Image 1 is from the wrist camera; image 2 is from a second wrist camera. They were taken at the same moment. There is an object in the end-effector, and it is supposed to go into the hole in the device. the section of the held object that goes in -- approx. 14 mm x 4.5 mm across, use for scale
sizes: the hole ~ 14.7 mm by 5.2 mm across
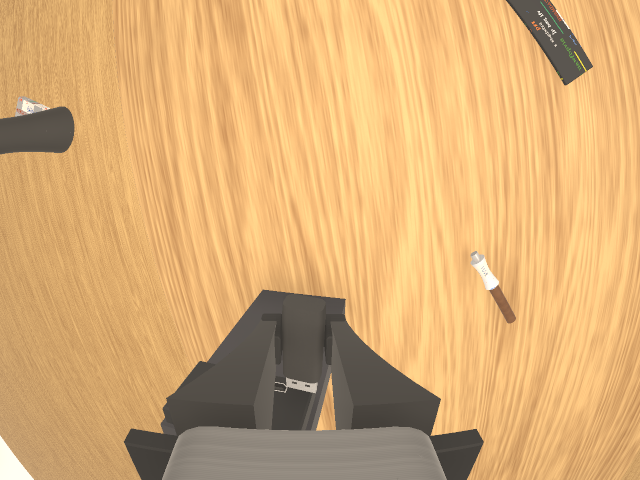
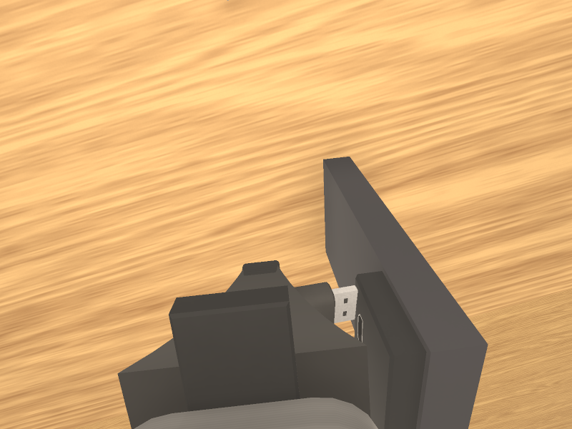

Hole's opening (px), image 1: (271, 385)
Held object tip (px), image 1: (302, 386)
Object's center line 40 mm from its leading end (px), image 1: (303, 319)
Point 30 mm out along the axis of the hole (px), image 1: (268, 333)
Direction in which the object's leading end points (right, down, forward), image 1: [-0.05, 0.90, 0.43]
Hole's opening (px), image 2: (360, 331)
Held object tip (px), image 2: (354, 300)
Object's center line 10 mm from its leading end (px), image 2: (327, 305)
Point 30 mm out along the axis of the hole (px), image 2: (280, 341)
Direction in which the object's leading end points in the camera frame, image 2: [0.97, -0.13, 0.18]
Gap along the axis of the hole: 2 mm
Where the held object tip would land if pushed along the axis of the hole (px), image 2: (360, 299)
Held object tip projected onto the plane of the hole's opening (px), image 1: (302, 390)

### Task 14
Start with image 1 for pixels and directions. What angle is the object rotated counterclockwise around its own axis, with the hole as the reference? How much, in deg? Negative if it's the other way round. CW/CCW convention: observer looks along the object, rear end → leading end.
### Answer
-4

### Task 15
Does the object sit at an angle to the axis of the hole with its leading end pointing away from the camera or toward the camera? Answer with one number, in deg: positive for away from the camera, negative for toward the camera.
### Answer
7

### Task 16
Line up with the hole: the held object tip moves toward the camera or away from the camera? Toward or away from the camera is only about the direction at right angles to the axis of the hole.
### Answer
Away

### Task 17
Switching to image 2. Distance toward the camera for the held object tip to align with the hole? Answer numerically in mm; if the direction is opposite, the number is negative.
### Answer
-10

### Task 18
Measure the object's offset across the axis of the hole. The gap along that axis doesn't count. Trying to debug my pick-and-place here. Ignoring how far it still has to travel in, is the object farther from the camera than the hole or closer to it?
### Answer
Closer
